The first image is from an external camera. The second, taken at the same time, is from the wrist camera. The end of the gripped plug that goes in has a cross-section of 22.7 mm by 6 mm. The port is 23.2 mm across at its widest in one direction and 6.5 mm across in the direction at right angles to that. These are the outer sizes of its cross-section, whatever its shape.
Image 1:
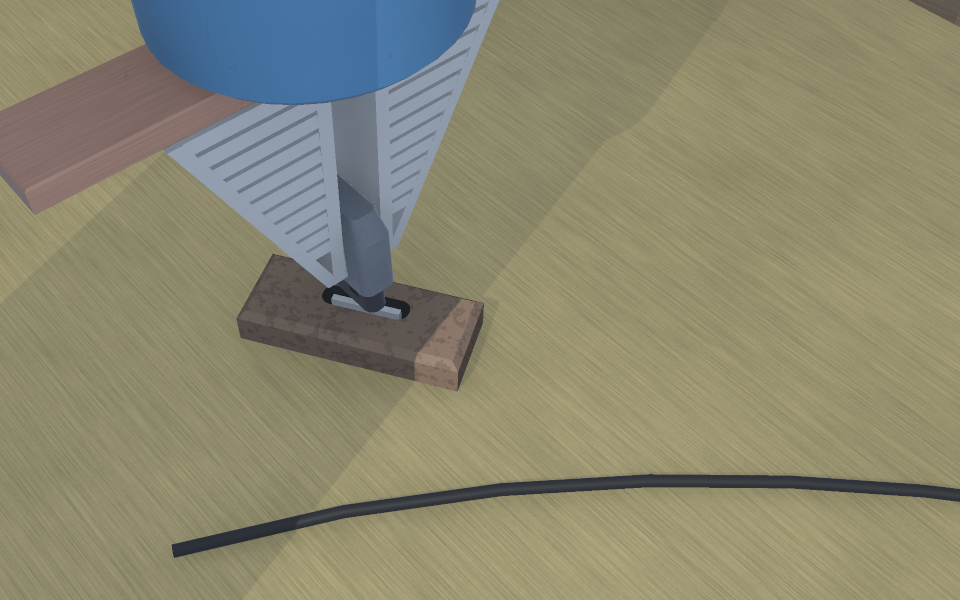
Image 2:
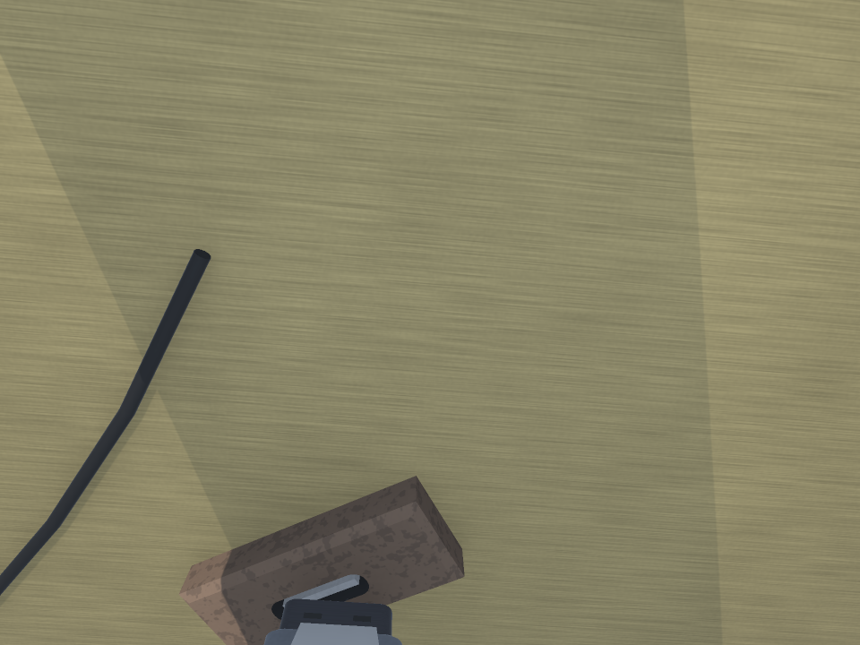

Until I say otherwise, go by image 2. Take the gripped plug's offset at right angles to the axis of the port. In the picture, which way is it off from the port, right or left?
right

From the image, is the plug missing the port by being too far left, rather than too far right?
No

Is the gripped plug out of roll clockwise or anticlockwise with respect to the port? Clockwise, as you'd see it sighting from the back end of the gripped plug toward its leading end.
clockwise

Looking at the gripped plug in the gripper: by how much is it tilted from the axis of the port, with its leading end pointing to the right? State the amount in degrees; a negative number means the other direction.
-1

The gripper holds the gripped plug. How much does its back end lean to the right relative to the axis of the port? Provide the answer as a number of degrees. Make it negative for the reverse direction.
1

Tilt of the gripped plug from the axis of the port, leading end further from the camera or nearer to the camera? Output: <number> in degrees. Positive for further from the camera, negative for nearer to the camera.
2

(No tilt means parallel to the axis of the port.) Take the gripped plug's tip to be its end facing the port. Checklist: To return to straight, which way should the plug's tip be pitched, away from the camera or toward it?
The tip should be pitched 2° toward the camera.
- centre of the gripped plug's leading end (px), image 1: [353, 284]
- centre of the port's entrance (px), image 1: [366, 302]
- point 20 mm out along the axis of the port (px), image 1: [361, 248]
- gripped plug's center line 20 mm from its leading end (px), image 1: [345, 229]
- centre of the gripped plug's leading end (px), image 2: [338, 610]
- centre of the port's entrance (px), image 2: [319, 598]
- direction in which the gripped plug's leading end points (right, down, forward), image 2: [-0.03, -0.39, 0.92]
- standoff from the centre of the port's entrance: 3.2 mm
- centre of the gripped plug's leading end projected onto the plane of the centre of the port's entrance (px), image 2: [340, 598]
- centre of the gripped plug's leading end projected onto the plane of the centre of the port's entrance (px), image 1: [353, 293]

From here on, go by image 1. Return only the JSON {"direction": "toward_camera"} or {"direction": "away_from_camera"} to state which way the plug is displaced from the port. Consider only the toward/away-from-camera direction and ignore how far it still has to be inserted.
{"direction": "away_from_camera"}
